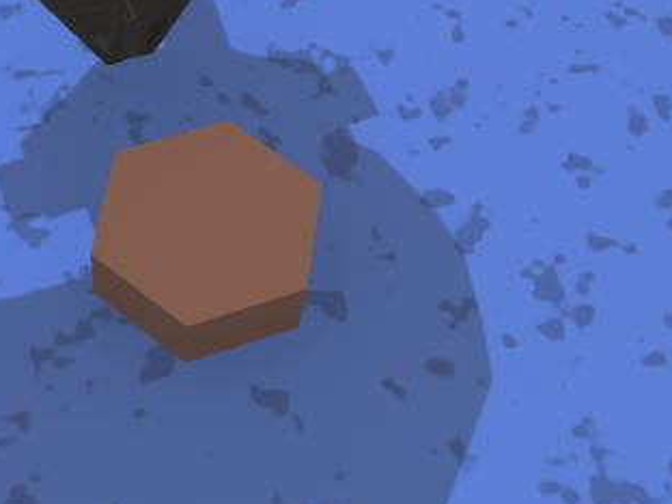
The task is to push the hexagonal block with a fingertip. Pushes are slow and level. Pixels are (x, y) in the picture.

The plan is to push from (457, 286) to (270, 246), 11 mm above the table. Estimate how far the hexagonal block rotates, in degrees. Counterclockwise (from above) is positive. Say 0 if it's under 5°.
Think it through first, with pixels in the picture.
In the picture, it goes mostly left.
The center of mass is at (206, 238). Projected to the push's height, it's at (207, 232).
The push's line passes through the center of mass.
Pushing left, through the center of mass, slides it with almost no turn.
Answer: 0
